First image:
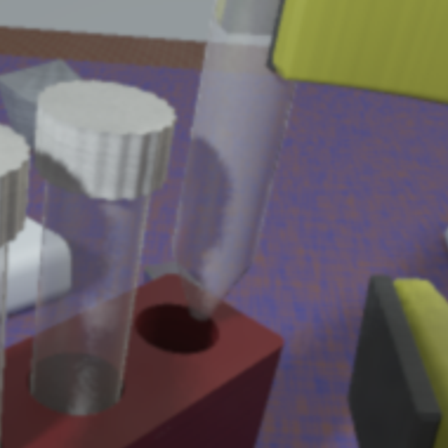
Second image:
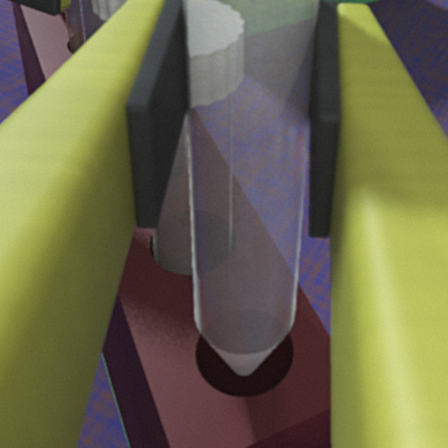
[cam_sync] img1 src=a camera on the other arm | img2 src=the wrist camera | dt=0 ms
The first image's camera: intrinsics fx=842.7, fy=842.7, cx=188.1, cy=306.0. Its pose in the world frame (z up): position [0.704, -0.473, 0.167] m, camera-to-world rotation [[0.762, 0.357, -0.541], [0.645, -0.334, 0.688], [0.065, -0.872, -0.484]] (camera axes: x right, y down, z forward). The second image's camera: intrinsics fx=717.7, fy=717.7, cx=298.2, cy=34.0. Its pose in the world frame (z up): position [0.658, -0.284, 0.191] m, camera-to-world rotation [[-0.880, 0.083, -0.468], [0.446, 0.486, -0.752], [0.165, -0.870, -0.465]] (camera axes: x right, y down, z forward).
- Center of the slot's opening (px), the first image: (177, 327)
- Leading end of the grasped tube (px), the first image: (200, 313)
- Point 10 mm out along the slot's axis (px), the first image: (185, 287)
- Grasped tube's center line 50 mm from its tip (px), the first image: (249, 76)
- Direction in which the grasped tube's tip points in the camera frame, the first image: [-0.16, 0.82, 0.55]
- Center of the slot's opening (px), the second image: (244, 350)
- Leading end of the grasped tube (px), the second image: (244, 364)
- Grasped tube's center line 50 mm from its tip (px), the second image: (248, 139)
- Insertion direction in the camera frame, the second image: [-0.05, 0.85, 0.52]
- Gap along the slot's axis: 2.9 mm
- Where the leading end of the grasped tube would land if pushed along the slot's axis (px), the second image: (243, 375)
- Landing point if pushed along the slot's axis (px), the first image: (198, 325)

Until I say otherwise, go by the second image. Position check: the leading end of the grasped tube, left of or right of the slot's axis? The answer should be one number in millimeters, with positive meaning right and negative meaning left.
-0.1

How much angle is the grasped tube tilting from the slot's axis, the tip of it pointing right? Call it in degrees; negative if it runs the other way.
0

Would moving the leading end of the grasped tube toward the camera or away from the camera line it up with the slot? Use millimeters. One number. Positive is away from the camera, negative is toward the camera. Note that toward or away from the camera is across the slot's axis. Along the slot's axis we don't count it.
4.8

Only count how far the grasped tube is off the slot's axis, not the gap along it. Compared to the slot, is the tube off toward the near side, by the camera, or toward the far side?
Toward the near side, 4.8 mm.
